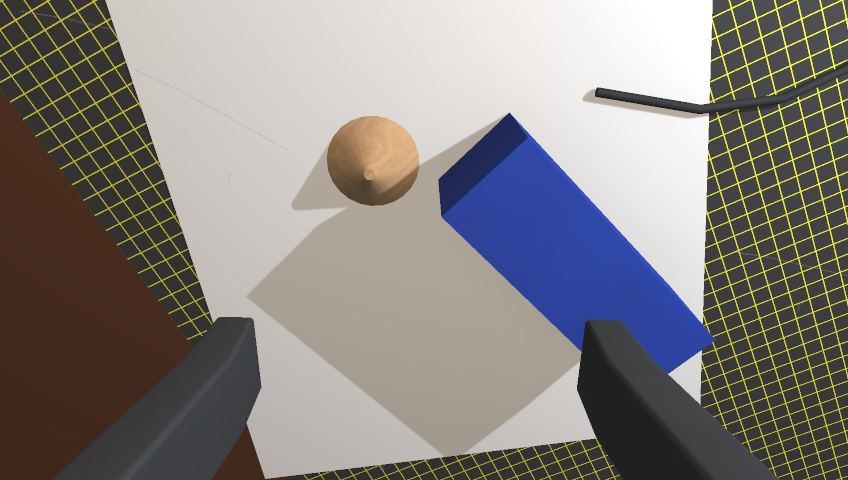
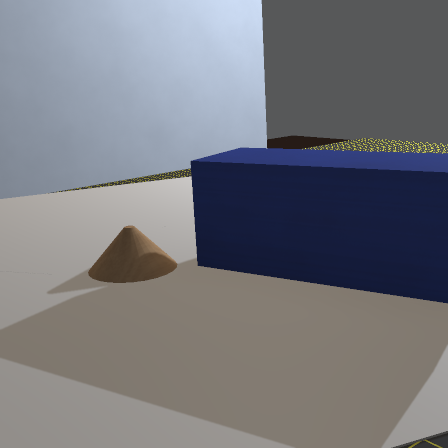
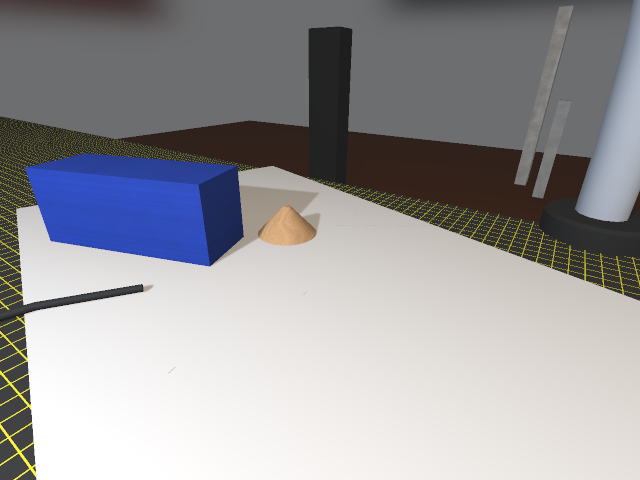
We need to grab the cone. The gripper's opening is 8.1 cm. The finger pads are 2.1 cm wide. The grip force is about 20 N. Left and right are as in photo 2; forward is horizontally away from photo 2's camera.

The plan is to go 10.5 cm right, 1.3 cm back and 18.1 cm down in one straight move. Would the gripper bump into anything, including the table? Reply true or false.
true
